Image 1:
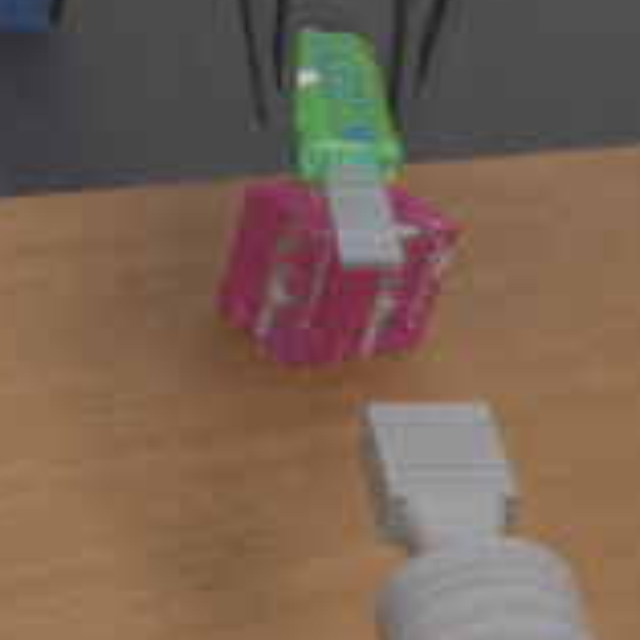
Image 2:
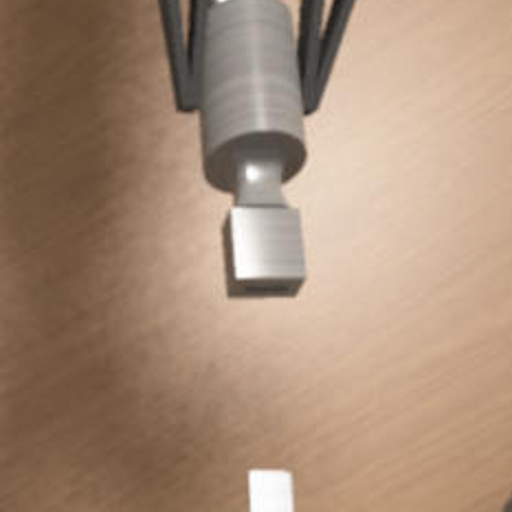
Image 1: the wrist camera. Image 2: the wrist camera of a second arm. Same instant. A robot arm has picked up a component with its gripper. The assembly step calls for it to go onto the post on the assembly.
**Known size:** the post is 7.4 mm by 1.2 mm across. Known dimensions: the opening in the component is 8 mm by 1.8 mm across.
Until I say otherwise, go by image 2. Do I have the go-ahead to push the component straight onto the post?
Not yet. Move the component 1.3 mm left and 3.1 mm away from the camera. Then push it straight on.
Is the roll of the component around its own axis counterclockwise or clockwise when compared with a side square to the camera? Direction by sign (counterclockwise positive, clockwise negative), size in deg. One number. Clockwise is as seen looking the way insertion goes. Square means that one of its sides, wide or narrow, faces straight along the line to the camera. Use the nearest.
19
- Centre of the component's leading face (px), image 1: (421, 426)
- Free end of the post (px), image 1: (373, 264)
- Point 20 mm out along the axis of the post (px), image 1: (398, 369)
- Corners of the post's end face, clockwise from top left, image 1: (343, 259), (405, 261), (403, 270), (341, 268)
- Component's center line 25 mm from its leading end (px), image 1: (471, 598)
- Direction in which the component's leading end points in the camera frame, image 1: [-0.04, -0.73, 0.69]
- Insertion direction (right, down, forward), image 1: [-0.01, -0.72, 0.69]
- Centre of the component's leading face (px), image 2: (266, 288)
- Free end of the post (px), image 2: (269, 473)
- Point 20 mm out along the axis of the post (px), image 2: (263, 368)
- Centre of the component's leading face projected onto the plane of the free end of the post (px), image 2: (276, 465)
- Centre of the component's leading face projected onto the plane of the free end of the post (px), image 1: (375, 240)
